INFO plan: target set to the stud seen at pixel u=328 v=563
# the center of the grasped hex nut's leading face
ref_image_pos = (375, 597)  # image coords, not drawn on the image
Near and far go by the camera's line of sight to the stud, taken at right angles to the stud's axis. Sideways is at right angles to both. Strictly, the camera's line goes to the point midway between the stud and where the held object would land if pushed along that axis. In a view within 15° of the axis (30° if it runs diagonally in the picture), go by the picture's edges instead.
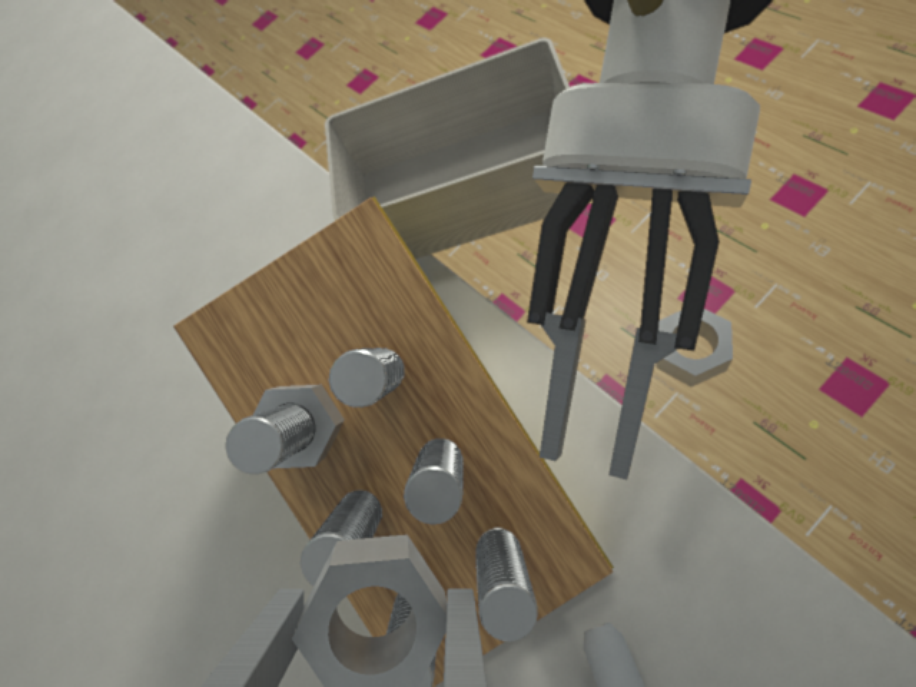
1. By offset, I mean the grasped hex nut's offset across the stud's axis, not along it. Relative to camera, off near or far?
Near

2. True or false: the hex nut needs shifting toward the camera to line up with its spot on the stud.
False

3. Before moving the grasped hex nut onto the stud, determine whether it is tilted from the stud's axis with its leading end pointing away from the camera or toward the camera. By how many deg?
away, 4°

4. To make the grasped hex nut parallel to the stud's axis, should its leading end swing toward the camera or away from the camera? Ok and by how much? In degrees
toward, 4°

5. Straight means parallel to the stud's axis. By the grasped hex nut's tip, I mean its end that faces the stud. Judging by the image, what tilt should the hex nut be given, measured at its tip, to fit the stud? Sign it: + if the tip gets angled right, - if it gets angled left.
6°

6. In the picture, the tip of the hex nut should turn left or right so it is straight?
right

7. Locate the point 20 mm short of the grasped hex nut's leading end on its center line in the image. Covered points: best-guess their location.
(372, 629)

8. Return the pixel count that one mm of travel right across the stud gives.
2.5

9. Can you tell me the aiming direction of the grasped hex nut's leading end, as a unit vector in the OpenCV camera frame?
[-0.11, 0.02, 0.99]

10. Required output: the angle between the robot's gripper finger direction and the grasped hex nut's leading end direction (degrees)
7°

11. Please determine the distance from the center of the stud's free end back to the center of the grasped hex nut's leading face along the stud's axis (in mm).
44 mm

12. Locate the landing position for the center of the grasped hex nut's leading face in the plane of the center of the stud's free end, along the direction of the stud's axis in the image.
(393, 546)

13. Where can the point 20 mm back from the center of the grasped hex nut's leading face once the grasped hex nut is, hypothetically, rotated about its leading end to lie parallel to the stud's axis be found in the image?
(363, 631)
